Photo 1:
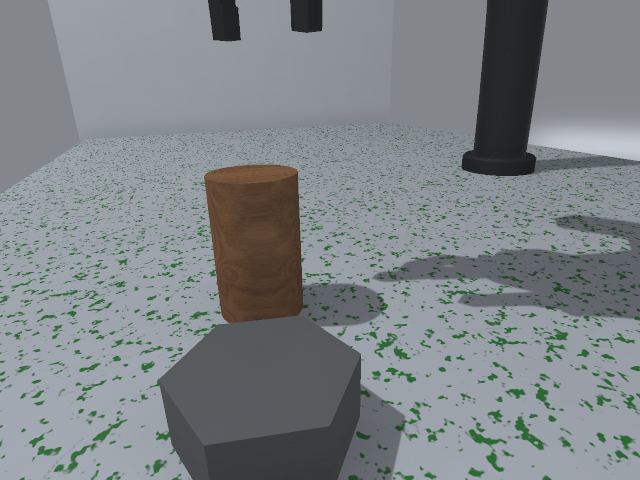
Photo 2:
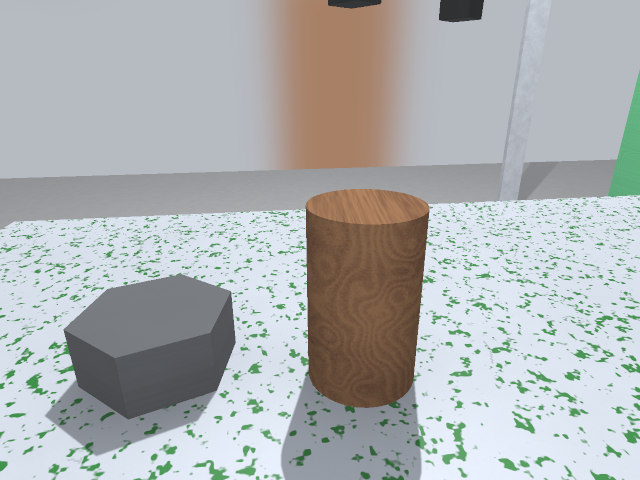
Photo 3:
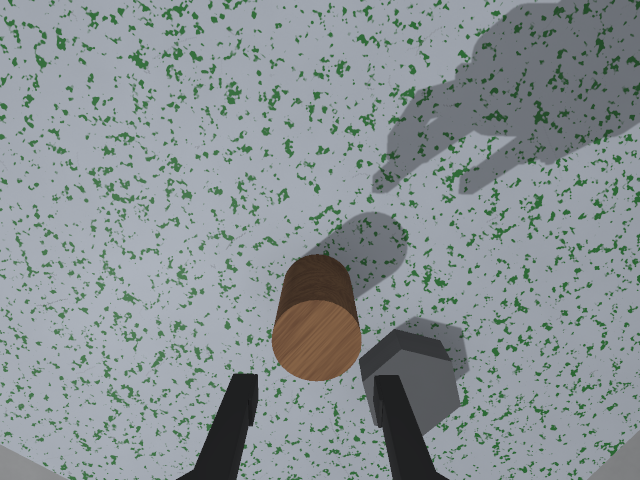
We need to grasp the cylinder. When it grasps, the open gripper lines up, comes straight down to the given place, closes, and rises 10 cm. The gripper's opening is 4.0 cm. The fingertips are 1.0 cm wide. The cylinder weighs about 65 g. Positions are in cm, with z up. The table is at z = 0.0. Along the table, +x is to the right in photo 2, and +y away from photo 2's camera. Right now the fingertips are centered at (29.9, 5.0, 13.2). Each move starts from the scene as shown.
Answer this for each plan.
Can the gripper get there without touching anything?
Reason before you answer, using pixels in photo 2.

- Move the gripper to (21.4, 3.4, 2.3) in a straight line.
Path of the gripper's tip: (413, 13) to (149, 365)
Height above the table: 13.2 cm to 2.3 cm
After 7.6 cm, a finger hits the cylinder at (309, 210).
Answer: No.

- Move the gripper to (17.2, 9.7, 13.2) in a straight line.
Path of the gripper's tip: (413, 13) to (60, 31)
Height above the table: 13.2 cm to 13.2 cm
Nothing is in the way.
Answer: Yes.

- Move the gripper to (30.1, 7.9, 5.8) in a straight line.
Path of the gripper's tip: (413, 13) to (389, 225)
Height above the table: 13.2 cm to 5.8 cm
After 6.4 cm, a finger hits the cylinder at (365, 209).
Answer: No.
